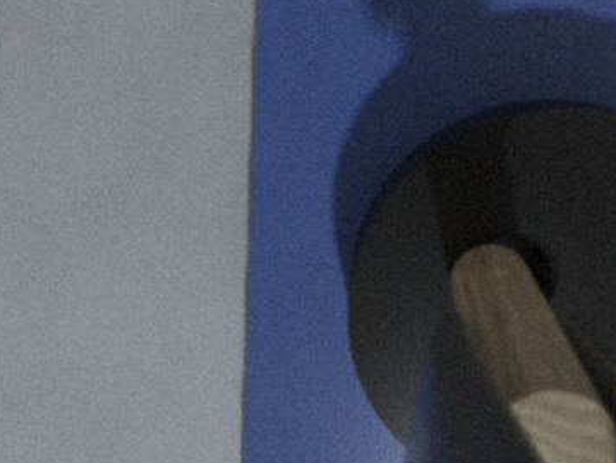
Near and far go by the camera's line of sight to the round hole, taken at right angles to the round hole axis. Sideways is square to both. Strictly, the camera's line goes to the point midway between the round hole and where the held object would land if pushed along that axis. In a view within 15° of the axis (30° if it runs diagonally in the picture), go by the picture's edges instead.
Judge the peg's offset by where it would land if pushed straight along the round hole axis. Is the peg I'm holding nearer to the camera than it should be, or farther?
It's nearer than it should be.

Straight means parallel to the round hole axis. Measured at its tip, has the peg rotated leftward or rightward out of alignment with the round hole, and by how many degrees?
Rightward, 2°

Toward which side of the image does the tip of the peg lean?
Right

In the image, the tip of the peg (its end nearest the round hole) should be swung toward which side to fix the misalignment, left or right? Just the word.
left

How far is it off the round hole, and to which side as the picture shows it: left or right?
4.4 mm to the left

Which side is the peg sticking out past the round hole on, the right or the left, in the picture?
left

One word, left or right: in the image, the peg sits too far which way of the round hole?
left
